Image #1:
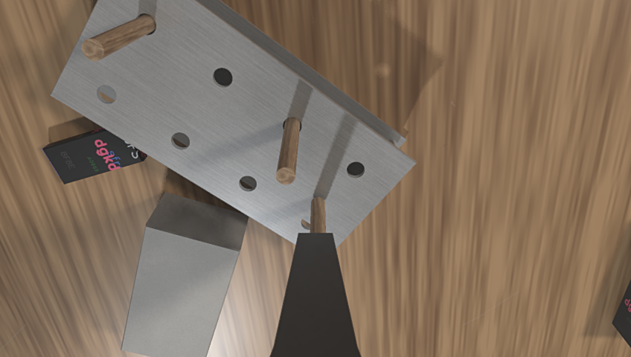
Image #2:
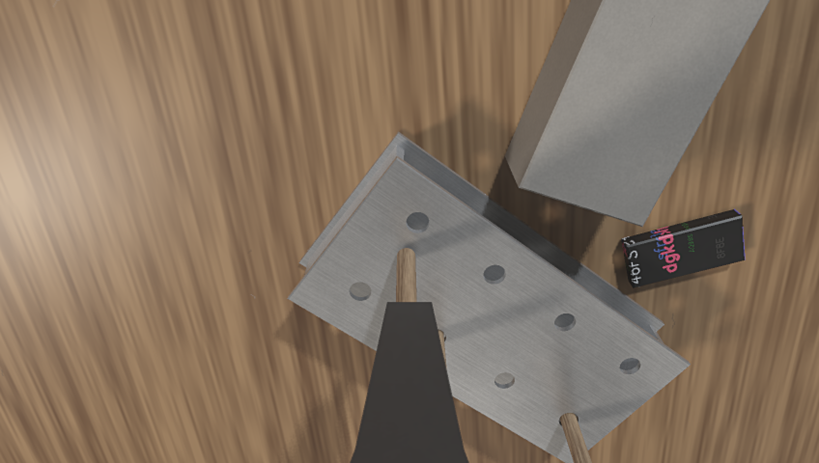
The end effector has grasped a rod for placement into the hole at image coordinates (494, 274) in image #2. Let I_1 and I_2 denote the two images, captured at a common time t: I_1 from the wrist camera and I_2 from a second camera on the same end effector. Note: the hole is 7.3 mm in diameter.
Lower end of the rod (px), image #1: x=318, y=203
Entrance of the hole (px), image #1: x=247, y=183
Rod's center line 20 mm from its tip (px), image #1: x=317, y=228
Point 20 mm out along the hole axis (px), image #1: x=240, y=209
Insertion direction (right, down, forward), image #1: [0.00, -0.45, 0.89]
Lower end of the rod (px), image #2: x=406, y=256
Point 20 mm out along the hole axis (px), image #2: x=503, y=309
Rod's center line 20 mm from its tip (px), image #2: x=406, y=291
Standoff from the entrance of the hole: 2.0 mm
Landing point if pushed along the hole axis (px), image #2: x=406, y=253
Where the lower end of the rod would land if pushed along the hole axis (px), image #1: x=318, y=200
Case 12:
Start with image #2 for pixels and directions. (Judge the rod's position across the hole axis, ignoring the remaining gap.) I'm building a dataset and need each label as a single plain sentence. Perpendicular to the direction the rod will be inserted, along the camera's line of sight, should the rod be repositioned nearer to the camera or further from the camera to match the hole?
It should be repositioned further from the camera.
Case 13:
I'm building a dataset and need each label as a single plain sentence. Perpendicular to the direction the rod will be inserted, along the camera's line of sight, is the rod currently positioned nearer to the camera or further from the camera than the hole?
It is positioned nearer to the camera.
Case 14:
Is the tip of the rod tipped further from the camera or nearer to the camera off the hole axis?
Nearer
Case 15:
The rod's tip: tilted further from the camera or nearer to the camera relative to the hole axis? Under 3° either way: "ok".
ok
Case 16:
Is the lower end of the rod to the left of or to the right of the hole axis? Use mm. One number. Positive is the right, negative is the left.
-27.1
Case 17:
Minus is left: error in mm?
-27.1 mm
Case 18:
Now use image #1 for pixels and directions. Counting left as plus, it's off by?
-29.4 mm
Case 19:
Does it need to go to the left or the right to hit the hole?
left
